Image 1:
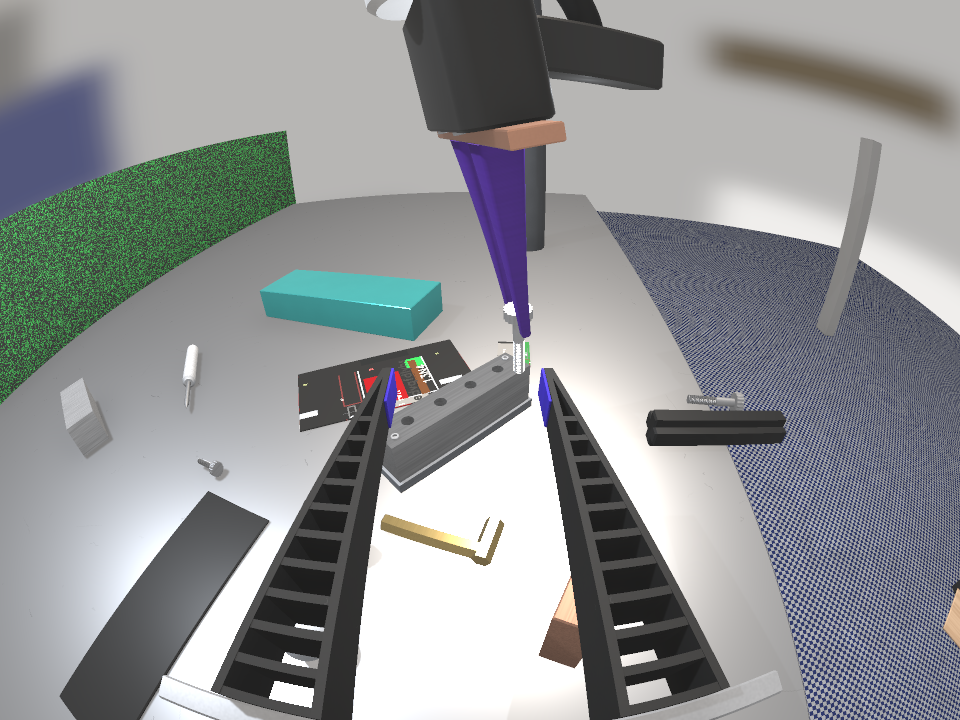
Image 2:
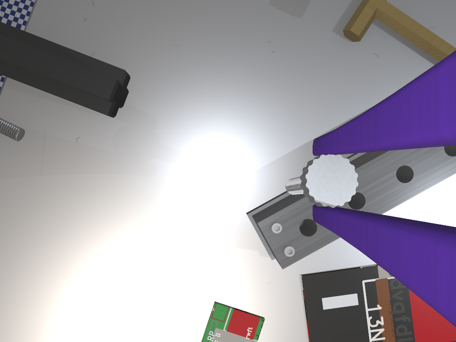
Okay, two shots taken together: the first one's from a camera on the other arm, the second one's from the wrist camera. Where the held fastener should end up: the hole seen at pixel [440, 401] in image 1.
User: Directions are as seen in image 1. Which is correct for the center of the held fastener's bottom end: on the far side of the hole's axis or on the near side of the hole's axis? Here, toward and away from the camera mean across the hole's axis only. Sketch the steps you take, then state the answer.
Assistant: Image 1: tip at (519, 370), hole at (440, 401)
Image 2: tip at (293, 186), hole at (404, 174)
Let g be the gap along the axis, d the offset away from image 1's camera, and s the offset to the right in image 1
s ≈ 42.3 mm
In image 1 it looks 12.2 mm out along the axis: 0.78 g + 0.62 d - 0.08 s = 12.2
In image 2 it looks 5.1 mm across the axis (down is positive): 0.98 d - 0.22 s = 5.1
Solving: g = 8.3 mm, d = 14.7 mm
=> Far side

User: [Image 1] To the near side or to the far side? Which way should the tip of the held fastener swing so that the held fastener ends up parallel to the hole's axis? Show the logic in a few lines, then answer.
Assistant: Tip at (519, 370)
20 mm back along its center line: (518, 340)
If it were straight, that would be at (520, 338)
The difference has a component of 1.9 px to the near side
At about 1.01 px/mm, that's 1.9 / 1.01 = 1.9 mm
Its back end leans asin(1.9 / 20) = 5° that way, so its tip points to the far side
=> Near side

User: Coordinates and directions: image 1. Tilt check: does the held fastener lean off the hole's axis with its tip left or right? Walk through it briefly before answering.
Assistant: Tip at (519, 370)
20 mm back along its center line: (518, 340)
If it were straight, that would be at (520, 338)
The difference has a component of 1.9 px left
At about 1.94 px/mm, that's 1.9 / 1.94 = 1.0 mm
Its back end leans asin(1.0 / 20) = 3° that way, so its tip points right
=> Right
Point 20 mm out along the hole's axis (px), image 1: (437, 370)
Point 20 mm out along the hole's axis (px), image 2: (433, 174)
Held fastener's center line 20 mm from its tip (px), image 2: (309, 183)
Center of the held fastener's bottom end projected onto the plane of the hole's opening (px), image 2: (289, 185)
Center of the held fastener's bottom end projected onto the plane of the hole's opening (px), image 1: (518, 382)

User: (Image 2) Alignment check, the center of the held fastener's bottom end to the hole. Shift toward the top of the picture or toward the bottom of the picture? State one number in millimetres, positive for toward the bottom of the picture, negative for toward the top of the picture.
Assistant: -7.4

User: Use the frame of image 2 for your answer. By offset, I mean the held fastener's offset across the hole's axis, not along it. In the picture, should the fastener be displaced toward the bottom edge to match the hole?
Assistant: No
